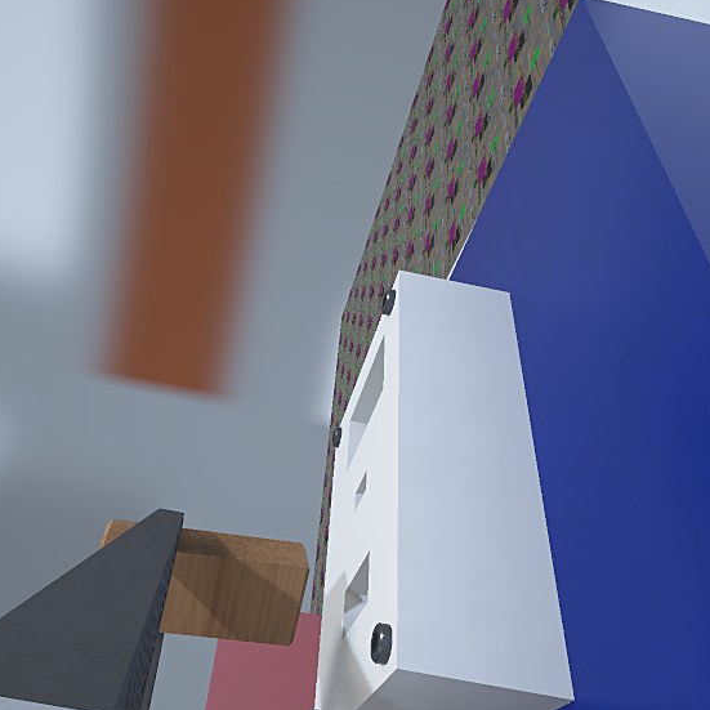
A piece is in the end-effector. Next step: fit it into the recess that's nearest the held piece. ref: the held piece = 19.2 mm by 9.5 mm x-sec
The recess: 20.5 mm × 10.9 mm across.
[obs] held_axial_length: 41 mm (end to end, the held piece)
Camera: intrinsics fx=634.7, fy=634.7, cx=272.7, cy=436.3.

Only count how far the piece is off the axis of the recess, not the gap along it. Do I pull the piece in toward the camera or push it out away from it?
Pull it in toward the camera, 4 mm.

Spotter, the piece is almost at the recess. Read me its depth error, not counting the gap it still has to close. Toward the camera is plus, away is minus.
-4 mm

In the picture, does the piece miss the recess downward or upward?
It misses downward in the picture.

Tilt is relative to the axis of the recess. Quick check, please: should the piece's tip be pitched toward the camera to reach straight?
Yes

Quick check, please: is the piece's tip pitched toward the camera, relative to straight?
No

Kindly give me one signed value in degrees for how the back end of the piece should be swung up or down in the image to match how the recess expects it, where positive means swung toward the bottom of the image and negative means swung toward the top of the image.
-3°

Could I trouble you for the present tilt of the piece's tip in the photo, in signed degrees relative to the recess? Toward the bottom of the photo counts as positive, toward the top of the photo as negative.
-3°
